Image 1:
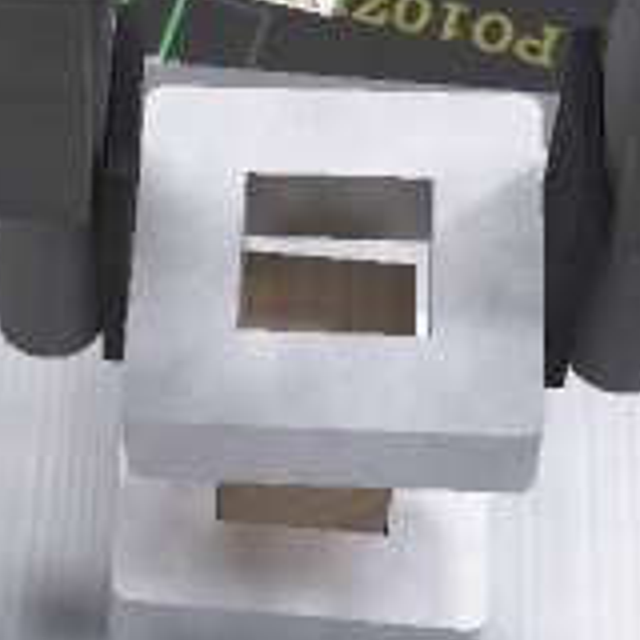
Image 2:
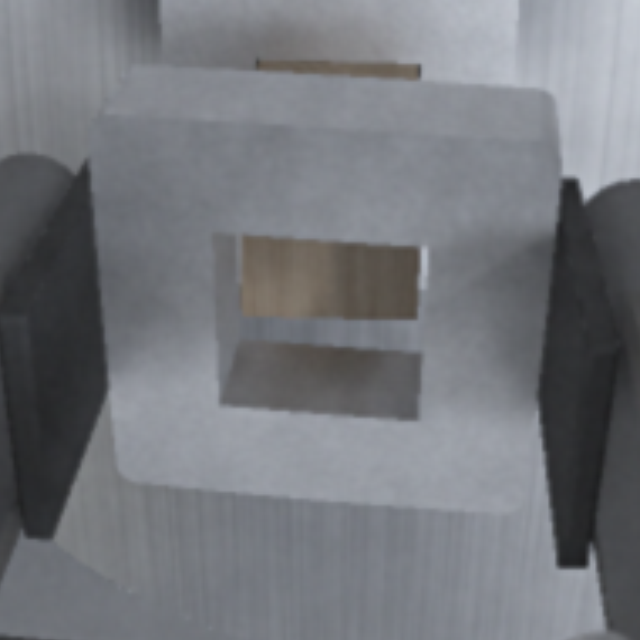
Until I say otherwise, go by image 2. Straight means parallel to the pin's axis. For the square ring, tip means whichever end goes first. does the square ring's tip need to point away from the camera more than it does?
yes

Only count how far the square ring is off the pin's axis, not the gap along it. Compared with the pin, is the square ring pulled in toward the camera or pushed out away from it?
Pushed out

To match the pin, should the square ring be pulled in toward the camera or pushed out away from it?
Pulled in

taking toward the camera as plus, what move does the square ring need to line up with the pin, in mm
+0.7 mm

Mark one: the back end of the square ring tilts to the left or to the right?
left

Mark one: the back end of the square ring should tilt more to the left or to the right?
right

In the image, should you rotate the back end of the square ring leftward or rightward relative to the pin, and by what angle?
Rightward, 5°
